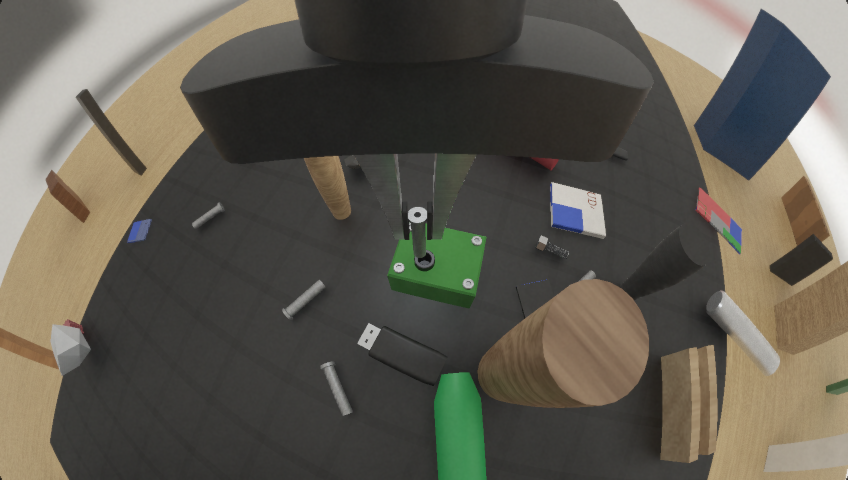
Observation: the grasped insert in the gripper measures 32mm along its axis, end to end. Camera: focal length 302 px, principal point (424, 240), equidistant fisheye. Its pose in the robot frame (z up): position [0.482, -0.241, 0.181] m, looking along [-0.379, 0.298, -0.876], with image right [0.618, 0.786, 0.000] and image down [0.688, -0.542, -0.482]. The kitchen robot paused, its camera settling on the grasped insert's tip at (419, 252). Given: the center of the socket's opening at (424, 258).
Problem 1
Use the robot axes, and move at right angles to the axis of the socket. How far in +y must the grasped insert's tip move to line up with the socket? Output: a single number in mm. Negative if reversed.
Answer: 1.9
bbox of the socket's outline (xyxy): [417, 252, 431, 264]
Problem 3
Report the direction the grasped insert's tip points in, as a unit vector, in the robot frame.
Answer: [0.09, -0.04, -1.00]
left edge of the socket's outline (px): (417, 258)
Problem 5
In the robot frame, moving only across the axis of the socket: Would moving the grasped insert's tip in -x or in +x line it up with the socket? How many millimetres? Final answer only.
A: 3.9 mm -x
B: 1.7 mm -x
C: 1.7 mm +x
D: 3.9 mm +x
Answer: C
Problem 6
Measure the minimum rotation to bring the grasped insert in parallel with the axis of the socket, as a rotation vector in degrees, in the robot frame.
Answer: [2, 5, 0]
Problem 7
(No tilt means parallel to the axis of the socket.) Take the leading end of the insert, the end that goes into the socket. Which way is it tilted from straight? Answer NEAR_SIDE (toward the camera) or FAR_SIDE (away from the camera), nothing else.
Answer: NEAR_SIDE
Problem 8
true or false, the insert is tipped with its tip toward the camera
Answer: true
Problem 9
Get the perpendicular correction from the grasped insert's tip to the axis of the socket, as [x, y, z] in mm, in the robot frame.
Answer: [1.7, 1.9, 0.0]
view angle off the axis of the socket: 25.3 degrees
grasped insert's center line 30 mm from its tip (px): (417, 217)
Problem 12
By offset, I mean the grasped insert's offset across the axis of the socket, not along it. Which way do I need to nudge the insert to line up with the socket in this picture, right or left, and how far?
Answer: Right, 2.5 mm
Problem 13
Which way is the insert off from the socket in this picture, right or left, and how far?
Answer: Left, 2.5 mm
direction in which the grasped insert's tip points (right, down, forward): [0.02, 0.56, 0.83]
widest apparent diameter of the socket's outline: 13 px
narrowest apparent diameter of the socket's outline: 12 px
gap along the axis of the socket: 7.1 mm
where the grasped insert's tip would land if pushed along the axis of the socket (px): (419, 258)
